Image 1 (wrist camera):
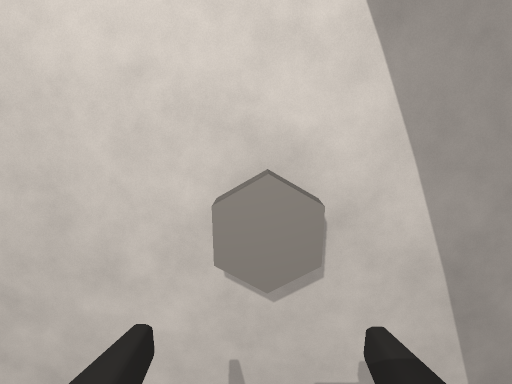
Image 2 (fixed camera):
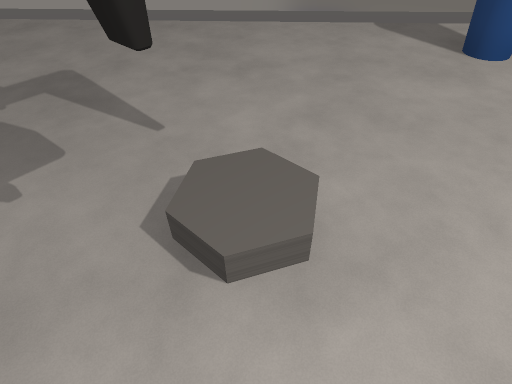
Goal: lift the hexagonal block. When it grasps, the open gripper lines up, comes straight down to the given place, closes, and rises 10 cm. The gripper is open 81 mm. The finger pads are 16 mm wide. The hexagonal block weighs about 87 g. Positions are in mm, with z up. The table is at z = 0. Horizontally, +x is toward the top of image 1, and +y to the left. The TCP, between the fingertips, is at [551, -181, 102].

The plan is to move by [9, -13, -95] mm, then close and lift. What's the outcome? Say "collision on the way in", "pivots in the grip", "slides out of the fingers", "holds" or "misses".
collision on the way in

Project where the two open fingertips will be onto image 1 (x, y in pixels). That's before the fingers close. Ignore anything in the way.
[220, 229] and [334, 229]
